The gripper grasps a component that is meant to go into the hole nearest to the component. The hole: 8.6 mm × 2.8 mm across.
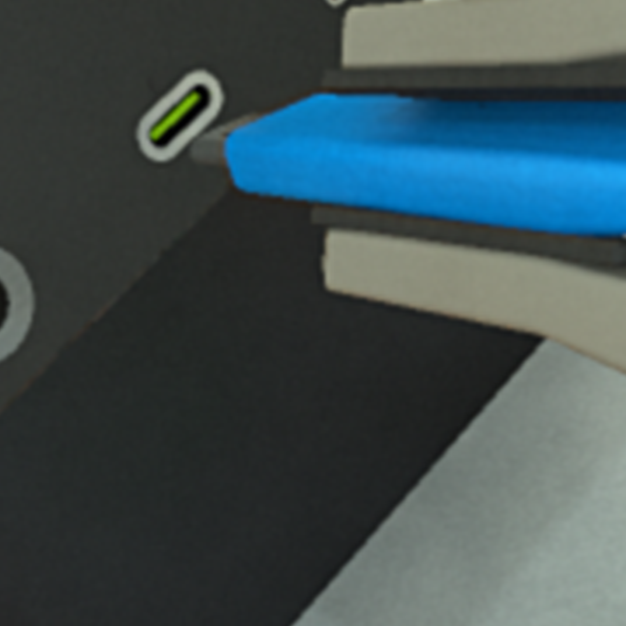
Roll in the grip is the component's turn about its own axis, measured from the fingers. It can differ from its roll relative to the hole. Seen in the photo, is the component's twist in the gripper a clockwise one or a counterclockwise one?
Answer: It's a counterclockwise twist.
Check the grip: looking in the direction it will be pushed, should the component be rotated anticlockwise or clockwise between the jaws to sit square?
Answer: It should be rotated clockwise between the jaws.
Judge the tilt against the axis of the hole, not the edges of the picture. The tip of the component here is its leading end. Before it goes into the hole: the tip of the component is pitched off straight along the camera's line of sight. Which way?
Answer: Away from the lens
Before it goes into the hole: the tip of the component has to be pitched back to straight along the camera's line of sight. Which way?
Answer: Toward the lens
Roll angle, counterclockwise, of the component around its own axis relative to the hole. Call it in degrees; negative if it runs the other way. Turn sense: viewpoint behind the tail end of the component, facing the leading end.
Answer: -17.8
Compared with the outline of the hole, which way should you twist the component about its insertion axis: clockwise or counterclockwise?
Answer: Twist it counterclockwise.
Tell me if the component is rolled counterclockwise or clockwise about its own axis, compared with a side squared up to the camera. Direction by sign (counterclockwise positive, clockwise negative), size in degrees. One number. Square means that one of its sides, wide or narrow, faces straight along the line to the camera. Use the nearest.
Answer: 24.9
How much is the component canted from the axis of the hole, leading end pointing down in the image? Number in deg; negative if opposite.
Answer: -2.2
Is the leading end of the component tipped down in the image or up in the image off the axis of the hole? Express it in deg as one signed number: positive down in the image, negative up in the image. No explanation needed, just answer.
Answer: -2.2
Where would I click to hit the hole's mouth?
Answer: (180, 115)
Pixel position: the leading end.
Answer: (226, 138)
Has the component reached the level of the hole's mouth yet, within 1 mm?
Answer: No
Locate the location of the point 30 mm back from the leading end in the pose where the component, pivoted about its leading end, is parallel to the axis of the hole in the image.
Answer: (540, 145)
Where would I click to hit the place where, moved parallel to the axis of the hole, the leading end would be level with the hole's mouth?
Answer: (176, 137)
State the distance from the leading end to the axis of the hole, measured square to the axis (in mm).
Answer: 2 mm
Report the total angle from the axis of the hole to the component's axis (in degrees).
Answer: 3.6 deg
